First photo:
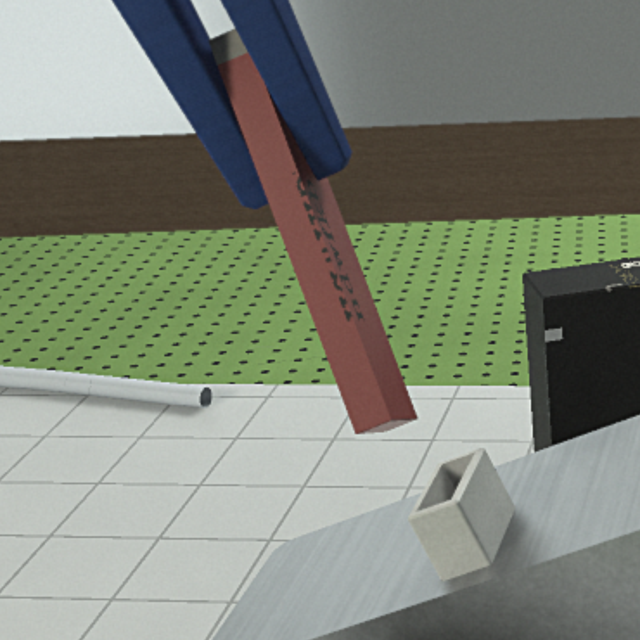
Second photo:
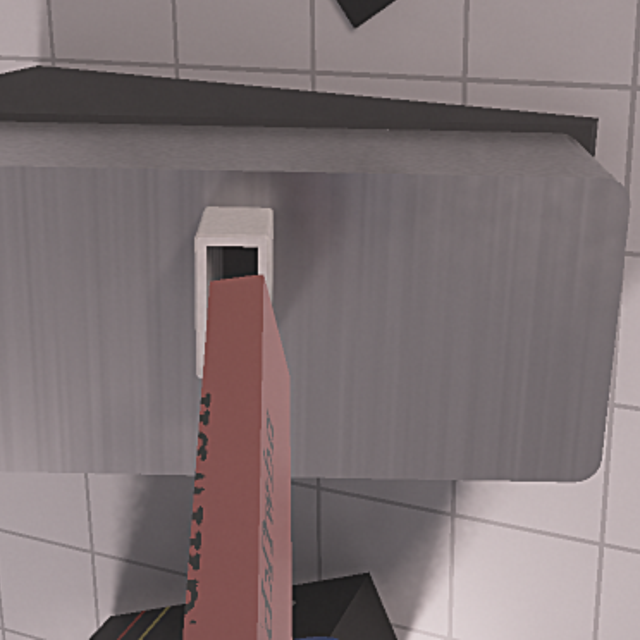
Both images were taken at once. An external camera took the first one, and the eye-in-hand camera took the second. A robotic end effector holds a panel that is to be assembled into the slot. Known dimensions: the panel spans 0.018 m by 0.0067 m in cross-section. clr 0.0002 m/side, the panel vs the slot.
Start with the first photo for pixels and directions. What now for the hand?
Swing the panel's back end 8° left and 21° toward the camera, pivoting on its tip. Twist it 11° clockwise, as seen from its back end. Move the panel 4 mm right and 1 mm away from the camera. Then guide it straight in.
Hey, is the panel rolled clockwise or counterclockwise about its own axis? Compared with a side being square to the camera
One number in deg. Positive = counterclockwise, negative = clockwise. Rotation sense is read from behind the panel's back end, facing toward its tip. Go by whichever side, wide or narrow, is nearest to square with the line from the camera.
-15
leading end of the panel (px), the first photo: [388, 426]
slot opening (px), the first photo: [446, 481]
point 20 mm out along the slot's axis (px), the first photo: [395, 386]
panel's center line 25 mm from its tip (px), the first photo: [338, 294]
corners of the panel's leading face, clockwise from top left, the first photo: [355, 434], [391, 420], [418, 419], [384, 432]
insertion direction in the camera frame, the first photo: [0.41, 0.85, 0.32]
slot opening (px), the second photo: [232, 308]
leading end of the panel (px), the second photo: [251, 329]
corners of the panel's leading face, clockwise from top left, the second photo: [209, 280], [263, 272], [289, 374], [239, 380]
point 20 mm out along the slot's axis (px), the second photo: [220, 369]
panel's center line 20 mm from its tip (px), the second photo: [247, 454]
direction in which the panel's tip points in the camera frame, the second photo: [-0.02, -0.63, 0.78]
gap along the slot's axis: 14 mm
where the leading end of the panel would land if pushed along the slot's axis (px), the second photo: [256, 289]
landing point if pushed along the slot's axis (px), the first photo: [425, 495]
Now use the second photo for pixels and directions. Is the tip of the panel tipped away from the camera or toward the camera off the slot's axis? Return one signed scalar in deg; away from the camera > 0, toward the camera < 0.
-21
